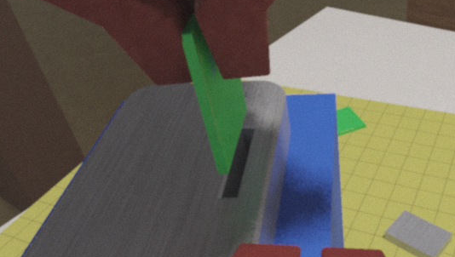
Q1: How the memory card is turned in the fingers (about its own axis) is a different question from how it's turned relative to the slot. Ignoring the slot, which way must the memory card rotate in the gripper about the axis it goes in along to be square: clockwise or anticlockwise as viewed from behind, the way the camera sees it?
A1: anticlockwise
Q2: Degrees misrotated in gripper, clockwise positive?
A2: +6°
